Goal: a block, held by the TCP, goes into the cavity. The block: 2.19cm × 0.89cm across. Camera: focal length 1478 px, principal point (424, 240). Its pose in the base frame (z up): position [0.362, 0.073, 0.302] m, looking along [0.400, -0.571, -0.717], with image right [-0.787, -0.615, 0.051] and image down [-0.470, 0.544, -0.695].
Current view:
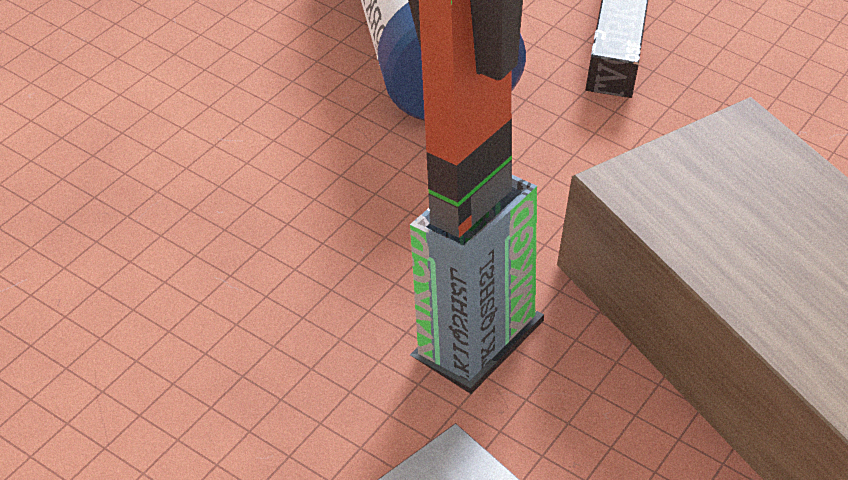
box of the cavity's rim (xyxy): [425, 170, 522, 241]

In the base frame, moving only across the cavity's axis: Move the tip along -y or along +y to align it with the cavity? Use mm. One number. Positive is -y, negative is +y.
1.4
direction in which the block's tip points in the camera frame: [0.04, 0.74, 0.67]
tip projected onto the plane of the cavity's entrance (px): (471, 207)

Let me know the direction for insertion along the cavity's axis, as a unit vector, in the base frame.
[-0.12, 0.00, -0.99]

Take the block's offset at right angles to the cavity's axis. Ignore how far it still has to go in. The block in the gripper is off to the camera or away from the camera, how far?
To the camera, 1.1 mm.

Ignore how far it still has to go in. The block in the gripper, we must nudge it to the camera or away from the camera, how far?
Away from the camera, 1.1 mm.

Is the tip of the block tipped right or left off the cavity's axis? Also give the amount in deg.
0°

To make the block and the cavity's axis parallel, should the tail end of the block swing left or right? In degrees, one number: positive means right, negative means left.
0
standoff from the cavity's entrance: 0.2 mm
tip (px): (471, 207)

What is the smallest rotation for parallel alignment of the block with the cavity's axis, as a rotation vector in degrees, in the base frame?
[0, 0, 0]
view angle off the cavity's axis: 49°
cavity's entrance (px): (474, 204)

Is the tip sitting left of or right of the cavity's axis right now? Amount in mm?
left, 0.8 mm
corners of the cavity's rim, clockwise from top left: (425, 222), (484, 170), (522, 187), (463, 241)
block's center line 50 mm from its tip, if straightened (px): (467, 38)

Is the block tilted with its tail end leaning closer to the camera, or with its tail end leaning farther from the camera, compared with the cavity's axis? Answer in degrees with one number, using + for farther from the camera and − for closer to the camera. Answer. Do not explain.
0
